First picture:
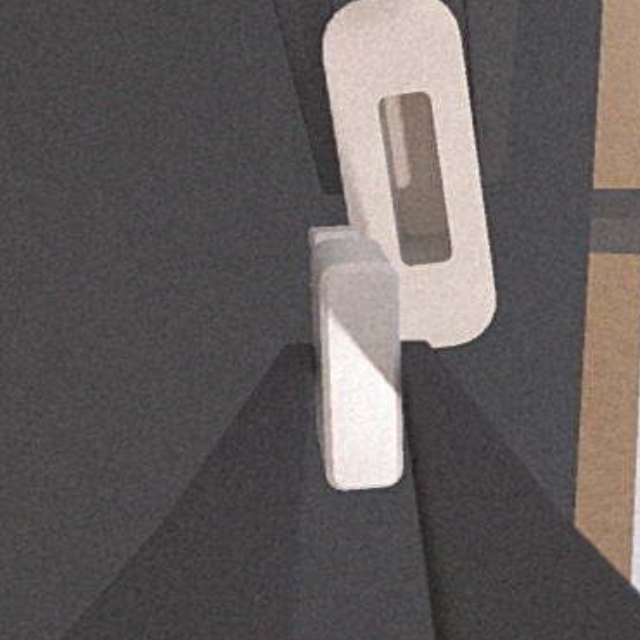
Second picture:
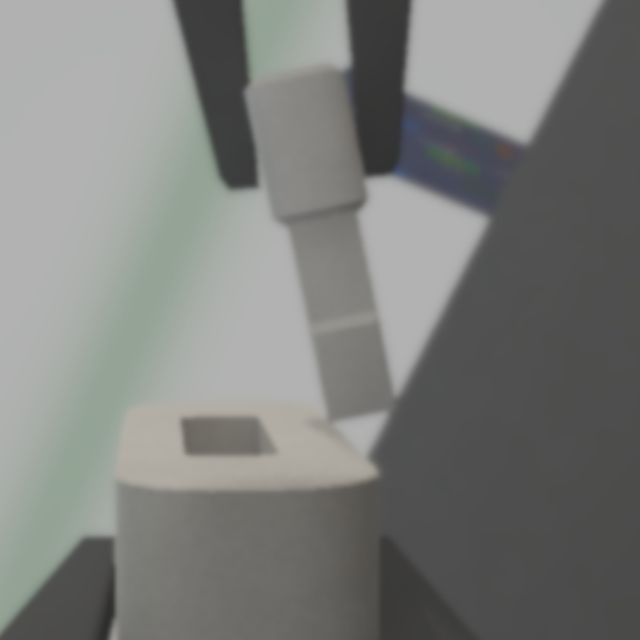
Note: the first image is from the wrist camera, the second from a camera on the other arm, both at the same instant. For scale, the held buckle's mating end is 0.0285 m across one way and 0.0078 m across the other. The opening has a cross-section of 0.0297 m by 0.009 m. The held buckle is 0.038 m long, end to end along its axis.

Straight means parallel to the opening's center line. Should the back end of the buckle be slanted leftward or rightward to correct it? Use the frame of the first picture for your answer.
It should be slanted leftward.

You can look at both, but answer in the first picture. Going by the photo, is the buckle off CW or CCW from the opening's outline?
It's off 7° CW.

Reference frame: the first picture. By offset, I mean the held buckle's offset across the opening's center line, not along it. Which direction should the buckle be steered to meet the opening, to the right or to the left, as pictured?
It should be steered to the right.

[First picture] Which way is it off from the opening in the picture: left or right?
Left

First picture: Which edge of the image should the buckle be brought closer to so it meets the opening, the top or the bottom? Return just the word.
top

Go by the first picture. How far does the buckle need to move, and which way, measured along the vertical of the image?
21 mm toward the top
